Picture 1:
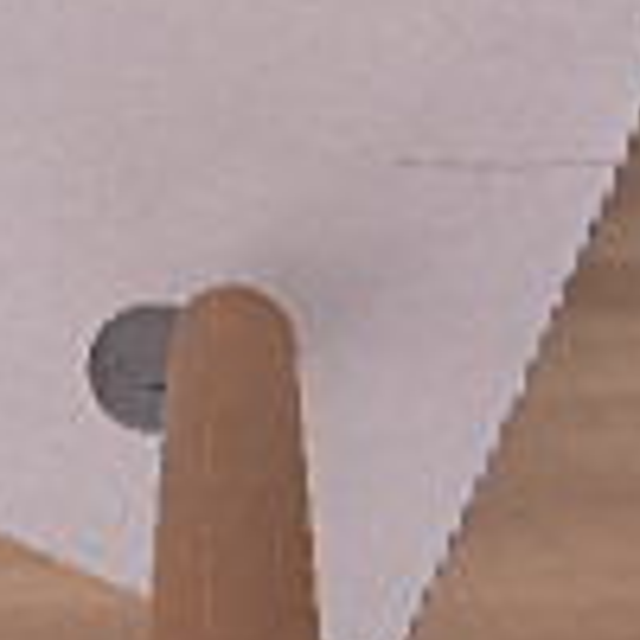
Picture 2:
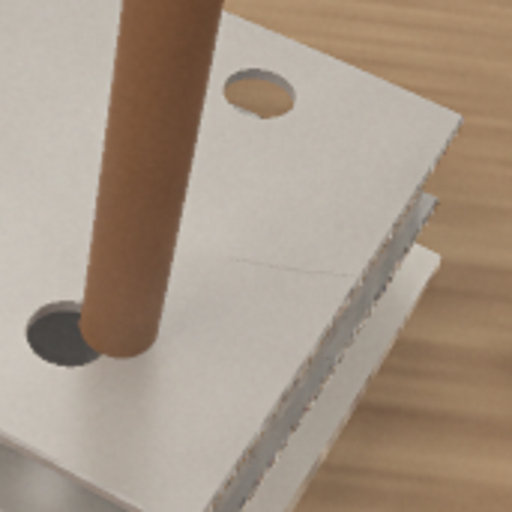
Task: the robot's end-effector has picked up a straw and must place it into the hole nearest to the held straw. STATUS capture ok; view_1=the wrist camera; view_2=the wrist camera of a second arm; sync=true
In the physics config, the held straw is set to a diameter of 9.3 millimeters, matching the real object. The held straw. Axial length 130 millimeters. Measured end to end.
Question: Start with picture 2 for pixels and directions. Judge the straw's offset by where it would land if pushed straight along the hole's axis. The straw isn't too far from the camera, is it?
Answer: Yes, it is.
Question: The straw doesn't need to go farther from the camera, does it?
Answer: No, it doesn't.
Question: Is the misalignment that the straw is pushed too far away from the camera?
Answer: Yes
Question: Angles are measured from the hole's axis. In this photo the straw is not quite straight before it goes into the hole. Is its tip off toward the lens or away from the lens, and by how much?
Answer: Away from the lens, 4°
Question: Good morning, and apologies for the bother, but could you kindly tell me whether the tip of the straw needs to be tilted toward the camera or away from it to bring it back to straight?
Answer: Toward
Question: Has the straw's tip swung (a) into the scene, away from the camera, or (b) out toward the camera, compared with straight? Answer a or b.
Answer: a
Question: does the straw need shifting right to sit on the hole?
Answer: no
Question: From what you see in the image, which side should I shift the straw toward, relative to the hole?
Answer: The left
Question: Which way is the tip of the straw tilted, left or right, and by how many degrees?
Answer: Left, 2 degrees
